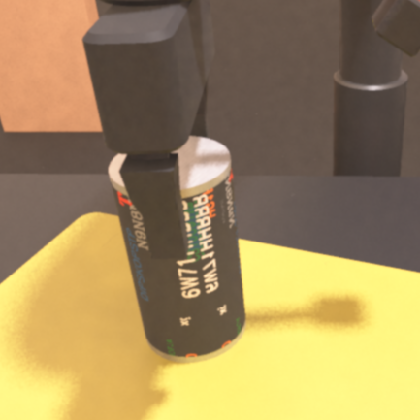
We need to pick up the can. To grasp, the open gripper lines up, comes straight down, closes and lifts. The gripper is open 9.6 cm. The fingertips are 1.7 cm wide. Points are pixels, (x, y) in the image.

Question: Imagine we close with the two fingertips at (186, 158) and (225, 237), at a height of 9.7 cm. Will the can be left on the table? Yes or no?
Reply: No
